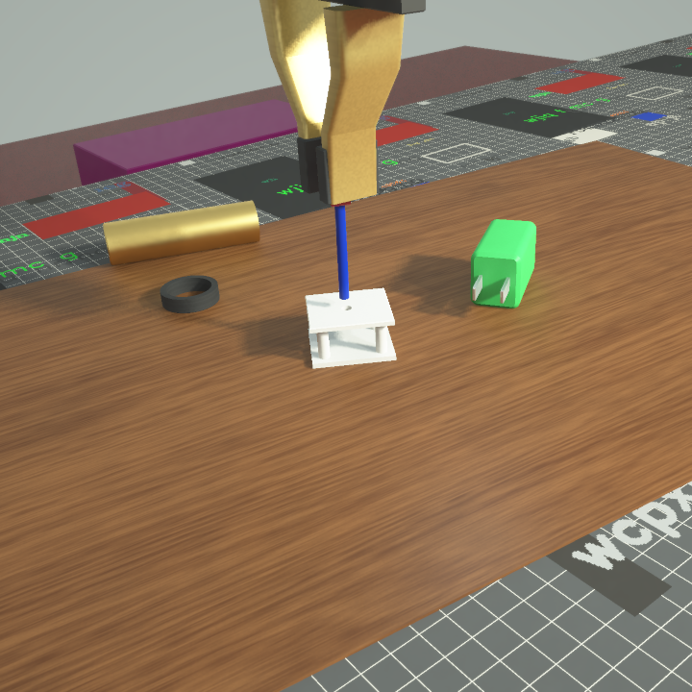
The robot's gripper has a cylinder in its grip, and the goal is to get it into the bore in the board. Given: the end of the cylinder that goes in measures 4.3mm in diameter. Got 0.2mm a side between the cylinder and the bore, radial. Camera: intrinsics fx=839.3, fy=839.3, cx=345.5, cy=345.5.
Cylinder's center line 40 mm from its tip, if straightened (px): x=338, y=209
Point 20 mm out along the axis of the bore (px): x=343, y=265
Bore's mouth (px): x=346, y=308
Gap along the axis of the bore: 5.1 mm
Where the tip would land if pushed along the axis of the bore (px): x=345, y=308
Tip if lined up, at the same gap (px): x=345, y=297
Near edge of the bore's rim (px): x=346, y=310
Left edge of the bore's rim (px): x=341, y=308
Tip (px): x=344, y=297
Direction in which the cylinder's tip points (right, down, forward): [0.04, 0.87, 0.49]
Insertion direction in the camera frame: [0.06, 0.87, 0.48]
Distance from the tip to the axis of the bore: 0.7 mm
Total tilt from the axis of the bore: 1°
